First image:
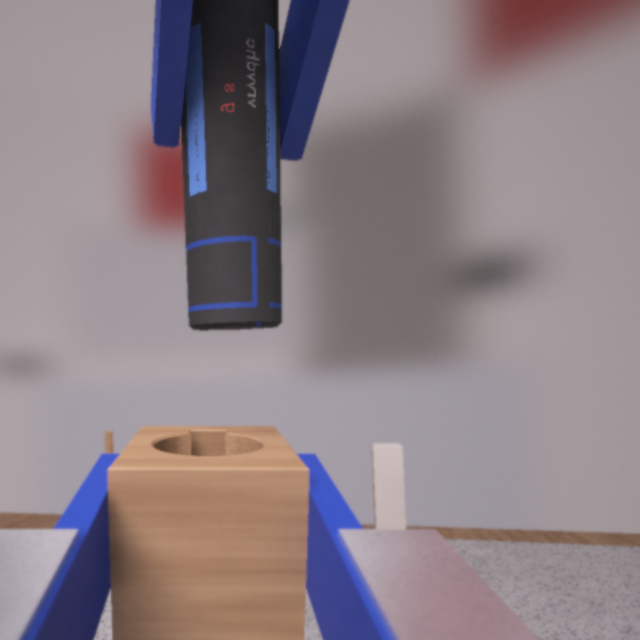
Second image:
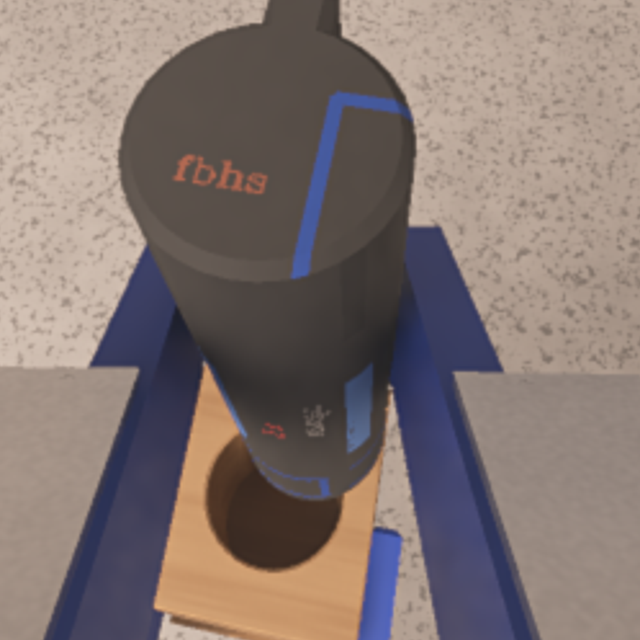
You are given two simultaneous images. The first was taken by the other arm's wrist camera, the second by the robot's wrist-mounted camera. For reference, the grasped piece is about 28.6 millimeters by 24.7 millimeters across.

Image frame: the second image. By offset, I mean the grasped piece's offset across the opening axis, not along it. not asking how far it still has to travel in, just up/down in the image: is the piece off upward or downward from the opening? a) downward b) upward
b
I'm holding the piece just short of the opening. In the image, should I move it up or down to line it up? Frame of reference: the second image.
down
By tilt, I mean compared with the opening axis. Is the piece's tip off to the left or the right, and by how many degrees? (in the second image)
The right, 2°
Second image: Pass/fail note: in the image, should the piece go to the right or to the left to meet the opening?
To the left
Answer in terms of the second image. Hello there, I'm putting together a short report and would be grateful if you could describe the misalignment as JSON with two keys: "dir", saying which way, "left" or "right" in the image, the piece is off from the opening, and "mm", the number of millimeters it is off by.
{"dir": "right", "mm": 8}
